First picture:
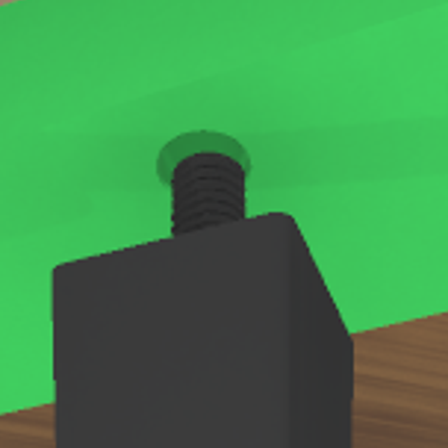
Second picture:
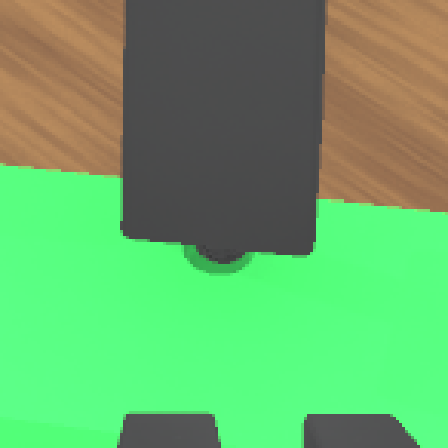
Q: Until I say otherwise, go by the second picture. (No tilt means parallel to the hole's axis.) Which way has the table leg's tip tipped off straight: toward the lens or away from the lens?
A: Away from the lens, by 4°.
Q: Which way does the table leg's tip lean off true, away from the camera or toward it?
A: Away
